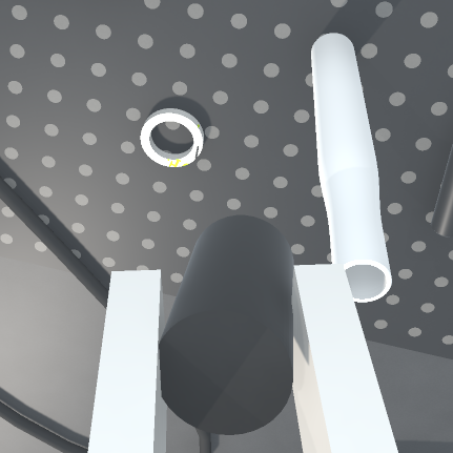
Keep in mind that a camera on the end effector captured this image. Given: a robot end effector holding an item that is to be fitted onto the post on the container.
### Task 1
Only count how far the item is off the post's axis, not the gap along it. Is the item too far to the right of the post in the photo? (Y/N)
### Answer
N

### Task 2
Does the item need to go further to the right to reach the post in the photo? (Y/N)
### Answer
Y

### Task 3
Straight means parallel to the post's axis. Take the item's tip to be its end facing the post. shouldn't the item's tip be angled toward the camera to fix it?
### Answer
yes

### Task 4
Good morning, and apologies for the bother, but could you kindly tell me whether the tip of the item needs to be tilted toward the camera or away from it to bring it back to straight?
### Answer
Toward

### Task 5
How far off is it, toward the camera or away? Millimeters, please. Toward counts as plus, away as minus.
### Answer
+27 mm
